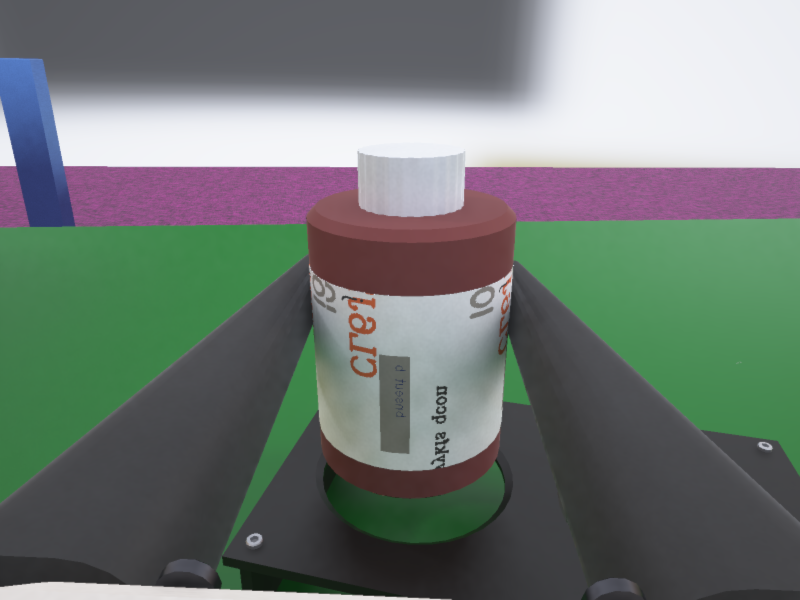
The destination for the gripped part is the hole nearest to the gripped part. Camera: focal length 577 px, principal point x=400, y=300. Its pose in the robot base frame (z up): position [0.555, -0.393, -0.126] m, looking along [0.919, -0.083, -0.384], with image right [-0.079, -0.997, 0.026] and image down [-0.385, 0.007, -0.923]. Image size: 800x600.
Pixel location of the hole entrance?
x=414, y=469

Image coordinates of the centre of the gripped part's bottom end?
x=410, y=442

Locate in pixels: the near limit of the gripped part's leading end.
x=407, y=498

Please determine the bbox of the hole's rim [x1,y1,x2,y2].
[323, 417, 505, 537]

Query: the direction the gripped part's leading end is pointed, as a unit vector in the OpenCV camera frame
[0.00, 0.92, 0.38]

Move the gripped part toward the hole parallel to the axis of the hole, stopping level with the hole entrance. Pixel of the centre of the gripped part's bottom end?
x=408, y=478

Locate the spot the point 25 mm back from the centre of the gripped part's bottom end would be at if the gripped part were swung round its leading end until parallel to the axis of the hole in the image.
x=413, y=360

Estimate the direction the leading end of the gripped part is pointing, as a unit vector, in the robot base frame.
[0.00, -0.03, -1.00]

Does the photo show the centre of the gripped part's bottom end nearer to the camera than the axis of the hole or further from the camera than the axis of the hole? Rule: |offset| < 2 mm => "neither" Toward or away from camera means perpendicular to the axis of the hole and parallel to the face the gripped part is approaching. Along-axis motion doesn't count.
Nearer

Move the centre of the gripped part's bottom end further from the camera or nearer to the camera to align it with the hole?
Further

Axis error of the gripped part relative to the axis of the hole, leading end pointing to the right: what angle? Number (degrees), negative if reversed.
+2

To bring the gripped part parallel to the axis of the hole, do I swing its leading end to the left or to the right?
Left

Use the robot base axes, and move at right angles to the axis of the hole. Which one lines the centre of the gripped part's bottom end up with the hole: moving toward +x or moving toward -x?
+x

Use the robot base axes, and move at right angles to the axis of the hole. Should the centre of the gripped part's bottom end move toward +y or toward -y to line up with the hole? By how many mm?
2 mm -y

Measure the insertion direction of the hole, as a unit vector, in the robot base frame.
[0.00, 0.00, -1.00]

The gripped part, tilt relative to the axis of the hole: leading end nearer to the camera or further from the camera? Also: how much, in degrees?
0°
